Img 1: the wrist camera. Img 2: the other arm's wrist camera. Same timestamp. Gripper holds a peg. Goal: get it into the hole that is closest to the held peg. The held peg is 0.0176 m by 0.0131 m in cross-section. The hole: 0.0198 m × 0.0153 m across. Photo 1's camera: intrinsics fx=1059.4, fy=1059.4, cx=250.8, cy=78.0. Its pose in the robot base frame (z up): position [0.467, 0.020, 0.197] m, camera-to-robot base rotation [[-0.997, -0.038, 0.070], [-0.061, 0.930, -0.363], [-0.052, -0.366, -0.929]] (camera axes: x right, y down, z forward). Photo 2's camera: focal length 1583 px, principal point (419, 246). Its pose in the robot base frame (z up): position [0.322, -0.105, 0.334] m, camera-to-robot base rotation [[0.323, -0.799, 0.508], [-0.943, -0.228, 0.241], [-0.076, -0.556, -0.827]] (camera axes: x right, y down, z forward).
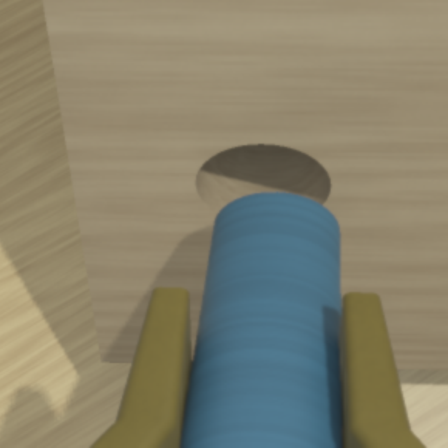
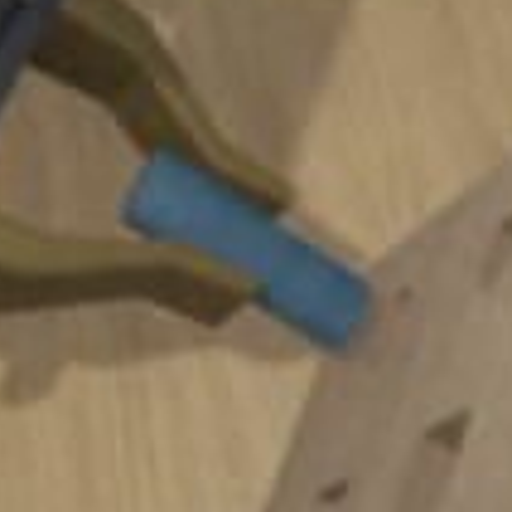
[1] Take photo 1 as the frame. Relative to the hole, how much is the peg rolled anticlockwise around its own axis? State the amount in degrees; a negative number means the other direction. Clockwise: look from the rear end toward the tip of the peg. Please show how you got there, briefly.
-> Across its tip, its midline runs from (218, 224) to (335, 230)
Matched to the hole, that would run from (218, 226) to (335, 229)
So it's rolled about 2° clockwise
Answer: -2

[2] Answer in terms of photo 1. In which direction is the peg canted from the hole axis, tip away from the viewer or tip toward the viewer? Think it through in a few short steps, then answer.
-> Tip at (276, 227)
30 mm back along its center line: (265, 391)
If it were straight, that would be at (268, 406)
The difference has a component of 14.0 px toward the viewer
At about 5.65 px/mm, that's 14.0 / 5.65 = 2.5 mm
Its rear end leans asin(2.5 / 30) = 5° that way, so its tip points away from the viewer
Answer: Away

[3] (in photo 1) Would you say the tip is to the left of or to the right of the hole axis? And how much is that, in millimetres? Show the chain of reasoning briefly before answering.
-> Tip at (276, 227), hole at (263, 185)
Gap along the axis ≈ 9.0 mm
Pushed straight in, it lands at (278, 185)
Its miss has a component of 15.7 px to the right
Scale that way ≈ 6.87 px/mm
Offset = 15.7 / 6.87 = 2.3 mm
Answer: Right, 2.3 mm

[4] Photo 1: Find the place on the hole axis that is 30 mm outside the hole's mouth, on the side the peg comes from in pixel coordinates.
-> (252, 345)

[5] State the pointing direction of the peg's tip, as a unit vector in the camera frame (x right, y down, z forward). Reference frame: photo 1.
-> [0.07, -0.50, 0.86]

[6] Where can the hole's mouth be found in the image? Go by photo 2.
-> (388, 327)

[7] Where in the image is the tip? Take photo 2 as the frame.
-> (349, 316)

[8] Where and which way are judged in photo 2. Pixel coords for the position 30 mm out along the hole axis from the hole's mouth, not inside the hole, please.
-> (266, 259)

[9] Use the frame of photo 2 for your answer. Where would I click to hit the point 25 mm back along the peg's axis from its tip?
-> (250, 254)

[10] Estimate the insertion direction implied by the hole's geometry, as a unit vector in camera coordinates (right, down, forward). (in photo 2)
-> [0.84, 0.48, 0.27]

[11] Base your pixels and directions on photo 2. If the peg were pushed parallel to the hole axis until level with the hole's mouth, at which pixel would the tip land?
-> (385, 336)

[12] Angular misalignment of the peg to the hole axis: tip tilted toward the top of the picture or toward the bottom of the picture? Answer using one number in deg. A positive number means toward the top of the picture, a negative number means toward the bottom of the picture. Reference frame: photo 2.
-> -3

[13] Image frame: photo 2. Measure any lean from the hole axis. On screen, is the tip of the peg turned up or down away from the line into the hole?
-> down
